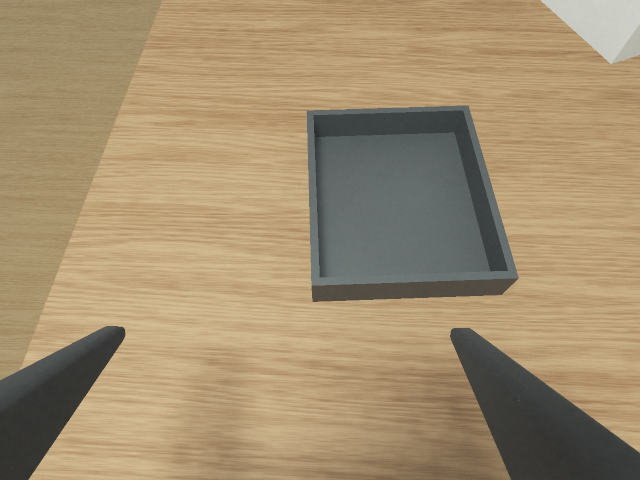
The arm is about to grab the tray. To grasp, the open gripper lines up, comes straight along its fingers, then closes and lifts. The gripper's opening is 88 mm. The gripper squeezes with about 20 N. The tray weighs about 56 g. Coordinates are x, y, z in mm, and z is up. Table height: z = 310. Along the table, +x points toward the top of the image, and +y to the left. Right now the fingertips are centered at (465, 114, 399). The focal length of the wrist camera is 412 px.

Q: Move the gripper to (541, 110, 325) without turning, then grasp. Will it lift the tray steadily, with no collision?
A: Yes

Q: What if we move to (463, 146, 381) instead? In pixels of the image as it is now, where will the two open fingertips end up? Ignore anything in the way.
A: (44, 356) and (330, 357)

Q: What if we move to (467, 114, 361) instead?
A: (171, 358) and (420, 359)

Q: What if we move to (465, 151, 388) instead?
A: (17, 342) and (315, 344)

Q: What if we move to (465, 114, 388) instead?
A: (141, 342) and (440, 344)

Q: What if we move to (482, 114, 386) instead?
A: (153, 292) and (431, 293)

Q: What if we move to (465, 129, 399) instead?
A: (70, 332) and (395, 334)

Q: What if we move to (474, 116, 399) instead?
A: (125, 302) and (438, 303)
